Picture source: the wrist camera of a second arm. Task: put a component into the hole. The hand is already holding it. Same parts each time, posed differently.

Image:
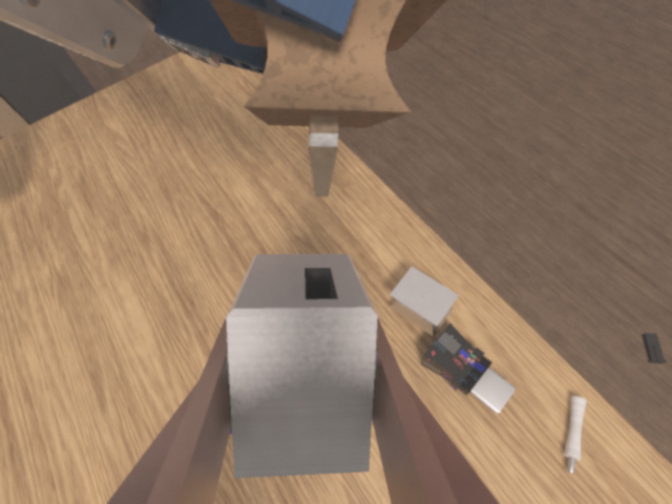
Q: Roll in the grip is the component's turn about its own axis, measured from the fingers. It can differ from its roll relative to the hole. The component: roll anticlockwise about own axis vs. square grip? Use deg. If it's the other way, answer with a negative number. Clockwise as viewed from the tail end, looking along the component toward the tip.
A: 0.0
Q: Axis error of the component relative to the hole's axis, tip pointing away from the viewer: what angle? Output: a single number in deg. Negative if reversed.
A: 0.0
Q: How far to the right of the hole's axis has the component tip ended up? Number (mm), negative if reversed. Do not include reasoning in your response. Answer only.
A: 0
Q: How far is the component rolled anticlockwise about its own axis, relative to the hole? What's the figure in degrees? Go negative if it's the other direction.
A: 0.0
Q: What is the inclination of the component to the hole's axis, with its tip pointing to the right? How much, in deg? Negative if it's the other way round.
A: 0.0
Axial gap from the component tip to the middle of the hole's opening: 26 mm

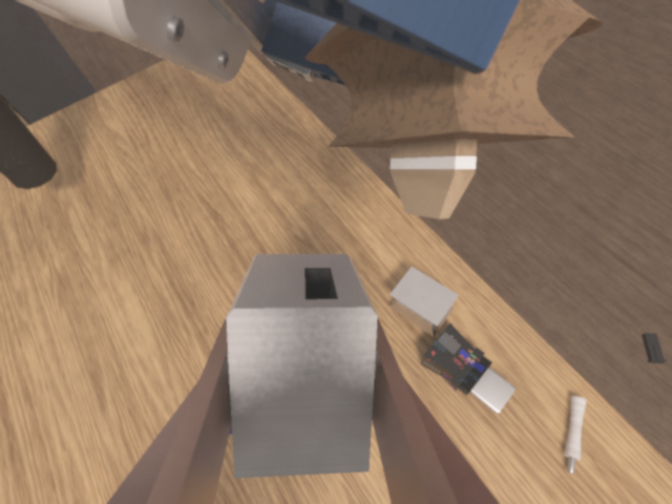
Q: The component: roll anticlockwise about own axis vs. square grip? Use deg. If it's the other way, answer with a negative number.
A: +28.0
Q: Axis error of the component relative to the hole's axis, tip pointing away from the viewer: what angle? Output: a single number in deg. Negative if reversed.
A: -2.2
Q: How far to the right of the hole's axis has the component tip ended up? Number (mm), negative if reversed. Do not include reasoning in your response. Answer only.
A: +30
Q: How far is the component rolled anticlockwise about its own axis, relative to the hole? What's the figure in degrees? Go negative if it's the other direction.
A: +21.5
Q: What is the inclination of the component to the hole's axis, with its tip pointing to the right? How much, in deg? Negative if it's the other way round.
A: +1.7
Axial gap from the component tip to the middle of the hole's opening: 21 mm

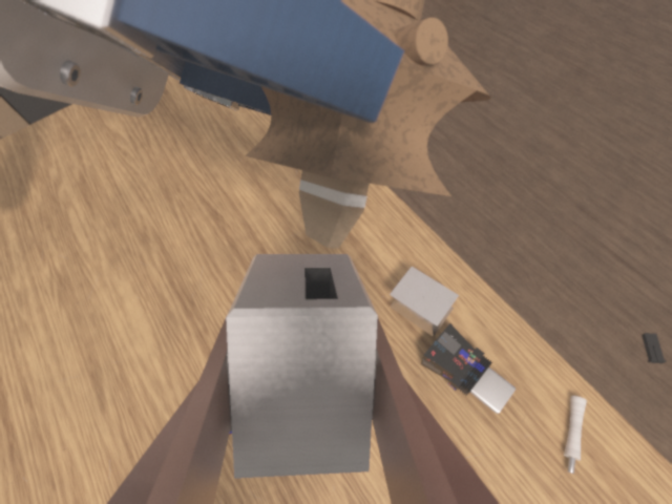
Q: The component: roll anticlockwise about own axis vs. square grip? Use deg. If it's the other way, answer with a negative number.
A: +24.2
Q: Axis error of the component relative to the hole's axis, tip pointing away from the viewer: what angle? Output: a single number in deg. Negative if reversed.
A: -1.2
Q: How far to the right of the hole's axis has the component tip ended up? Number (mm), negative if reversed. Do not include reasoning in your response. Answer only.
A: 0
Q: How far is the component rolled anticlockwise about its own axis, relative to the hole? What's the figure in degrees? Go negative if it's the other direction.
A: +24.2
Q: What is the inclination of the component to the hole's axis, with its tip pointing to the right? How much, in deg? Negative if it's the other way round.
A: -8.7
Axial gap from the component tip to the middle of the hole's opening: 12 mm

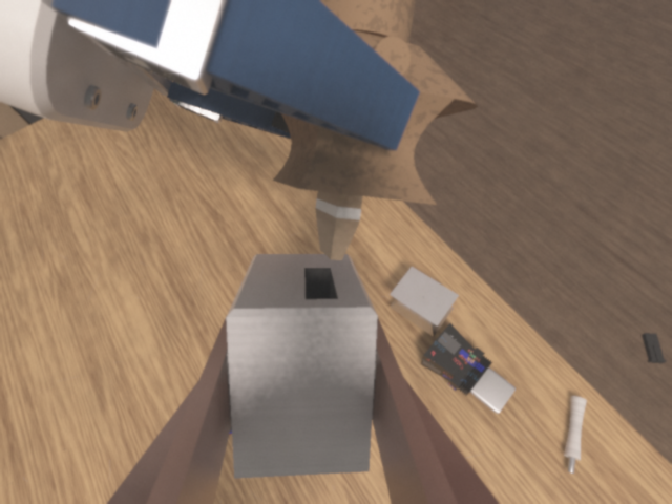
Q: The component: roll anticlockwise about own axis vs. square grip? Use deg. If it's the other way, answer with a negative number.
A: -0.1
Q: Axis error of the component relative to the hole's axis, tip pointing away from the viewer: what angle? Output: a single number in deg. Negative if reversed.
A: -3.8
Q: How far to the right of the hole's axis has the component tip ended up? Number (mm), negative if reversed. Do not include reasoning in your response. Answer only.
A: +3
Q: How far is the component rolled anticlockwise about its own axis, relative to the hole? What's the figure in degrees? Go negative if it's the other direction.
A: +9.4
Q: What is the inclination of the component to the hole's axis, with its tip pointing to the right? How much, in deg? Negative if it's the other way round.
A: -5.7
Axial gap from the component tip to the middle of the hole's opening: 7 mm

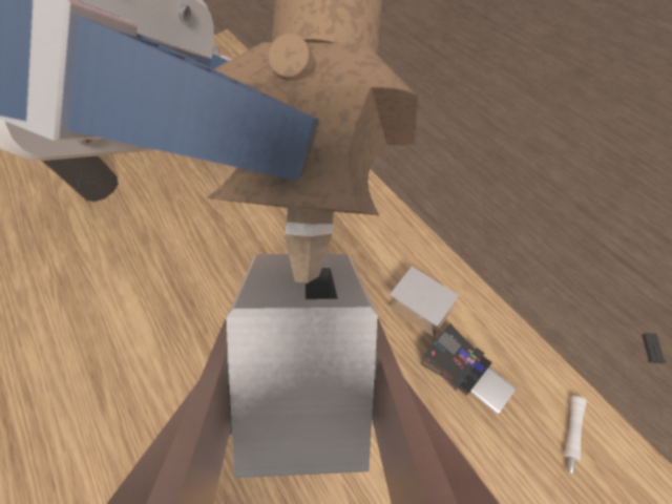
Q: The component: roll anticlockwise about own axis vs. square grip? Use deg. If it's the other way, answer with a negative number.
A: -0.3
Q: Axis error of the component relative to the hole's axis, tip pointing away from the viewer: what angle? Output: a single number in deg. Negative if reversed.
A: -8.9
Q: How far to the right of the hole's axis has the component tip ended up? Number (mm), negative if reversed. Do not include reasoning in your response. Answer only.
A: -3
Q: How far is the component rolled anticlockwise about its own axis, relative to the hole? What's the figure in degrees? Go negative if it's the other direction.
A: -15.7
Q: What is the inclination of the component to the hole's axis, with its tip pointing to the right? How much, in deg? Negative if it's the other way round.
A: -4.0
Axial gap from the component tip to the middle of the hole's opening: 2 mm

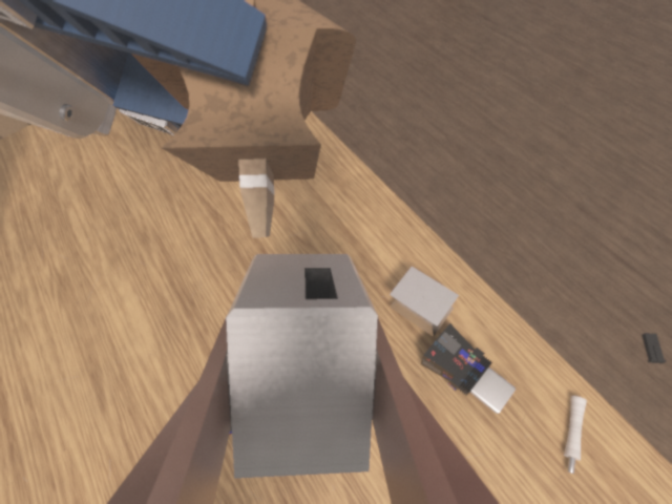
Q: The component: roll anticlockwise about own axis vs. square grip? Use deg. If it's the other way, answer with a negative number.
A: 0.0
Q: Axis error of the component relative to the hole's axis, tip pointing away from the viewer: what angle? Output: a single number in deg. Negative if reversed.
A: -11.2
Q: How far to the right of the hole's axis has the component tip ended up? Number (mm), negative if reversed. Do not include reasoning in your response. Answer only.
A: -17
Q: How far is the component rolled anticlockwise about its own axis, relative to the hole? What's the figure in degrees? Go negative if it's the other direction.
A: 0.0
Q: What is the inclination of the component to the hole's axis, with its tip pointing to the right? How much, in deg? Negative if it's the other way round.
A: +2.3
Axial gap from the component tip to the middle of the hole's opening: 13 mm
